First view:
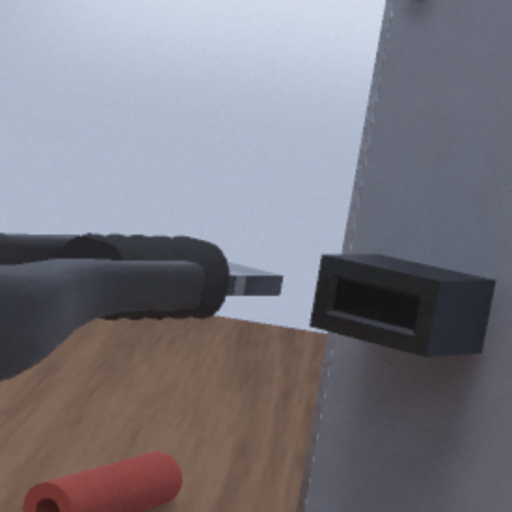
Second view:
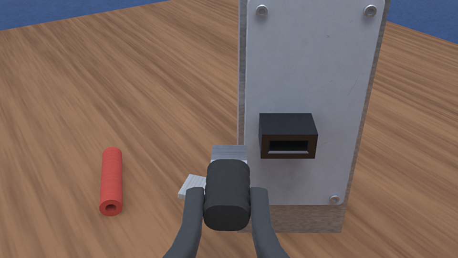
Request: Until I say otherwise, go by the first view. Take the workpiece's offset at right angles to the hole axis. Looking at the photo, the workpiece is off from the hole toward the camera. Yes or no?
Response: No

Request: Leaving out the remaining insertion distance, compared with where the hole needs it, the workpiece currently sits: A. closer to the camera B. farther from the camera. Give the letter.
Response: B

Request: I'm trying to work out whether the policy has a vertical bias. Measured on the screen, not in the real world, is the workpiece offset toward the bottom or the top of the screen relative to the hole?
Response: Top

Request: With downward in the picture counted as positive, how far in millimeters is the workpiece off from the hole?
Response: -4.9 mm
